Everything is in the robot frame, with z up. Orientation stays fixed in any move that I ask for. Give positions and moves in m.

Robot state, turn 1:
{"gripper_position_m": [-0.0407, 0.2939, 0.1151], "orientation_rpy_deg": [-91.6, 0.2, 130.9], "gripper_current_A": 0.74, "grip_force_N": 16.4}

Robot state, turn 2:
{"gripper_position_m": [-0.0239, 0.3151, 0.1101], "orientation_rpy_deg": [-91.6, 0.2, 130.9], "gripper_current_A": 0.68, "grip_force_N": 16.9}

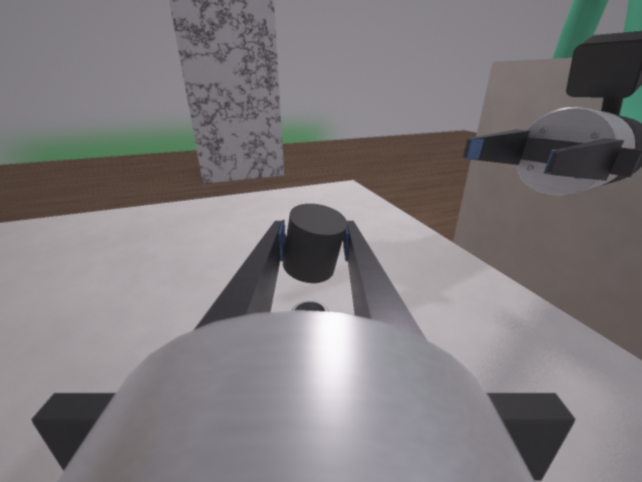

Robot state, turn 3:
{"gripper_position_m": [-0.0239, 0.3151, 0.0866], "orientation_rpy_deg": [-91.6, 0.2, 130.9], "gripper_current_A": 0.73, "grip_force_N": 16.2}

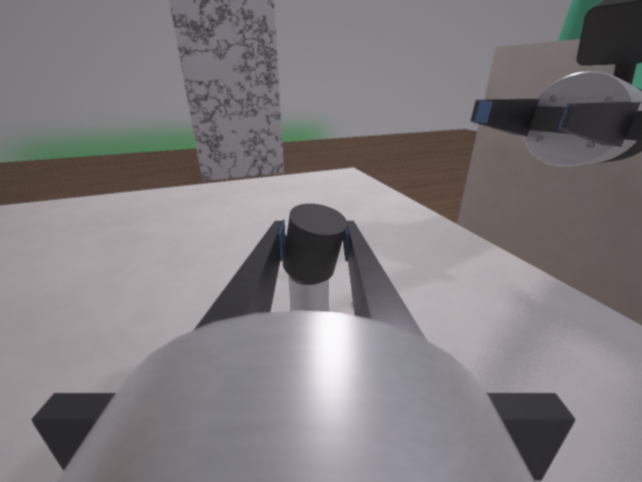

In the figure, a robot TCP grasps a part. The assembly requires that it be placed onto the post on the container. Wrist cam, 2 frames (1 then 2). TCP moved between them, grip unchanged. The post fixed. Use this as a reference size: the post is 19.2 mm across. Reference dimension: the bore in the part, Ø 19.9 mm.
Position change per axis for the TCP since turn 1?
[0.0168, 0.0212, -0.0285]
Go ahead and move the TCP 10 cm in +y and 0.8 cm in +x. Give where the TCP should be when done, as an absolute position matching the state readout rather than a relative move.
[-0.0159, 0.4151, 0.0866]
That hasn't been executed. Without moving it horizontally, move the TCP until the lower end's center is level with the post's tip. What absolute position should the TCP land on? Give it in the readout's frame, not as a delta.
[-0.0239, 0.3151, 0.0828]
